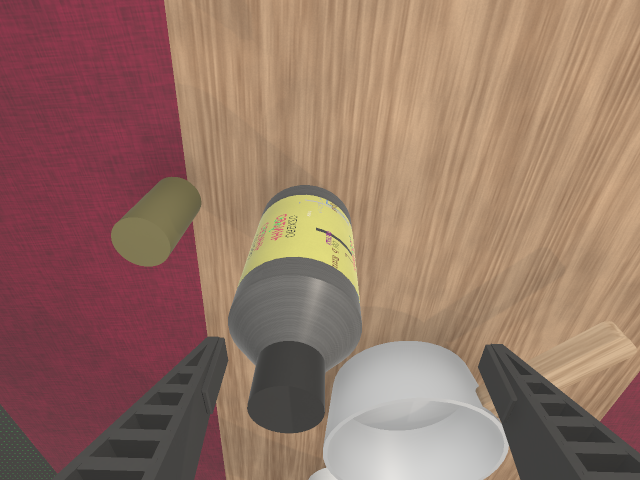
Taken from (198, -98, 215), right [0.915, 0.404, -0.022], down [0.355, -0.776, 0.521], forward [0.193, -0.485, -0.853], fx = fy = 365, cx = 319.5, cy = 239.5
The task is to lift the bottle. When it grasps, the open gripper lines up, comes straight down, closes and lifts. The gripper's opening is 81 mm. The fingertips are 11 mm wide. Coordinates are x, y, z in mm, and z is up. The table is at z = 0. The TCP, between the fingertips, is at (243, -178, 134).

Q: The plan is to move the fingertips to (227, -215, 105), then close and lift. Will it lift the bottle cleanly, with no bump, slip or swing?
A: Yes

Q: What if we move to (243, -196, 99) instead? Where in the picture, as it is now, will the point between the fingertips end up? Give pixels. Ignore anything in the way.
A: (329, 313)

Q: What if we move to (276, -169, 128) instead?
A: (451, 350)

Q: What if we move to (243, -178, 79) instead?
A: (346, 255)

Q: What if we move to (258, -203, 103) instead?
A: (353, 341)
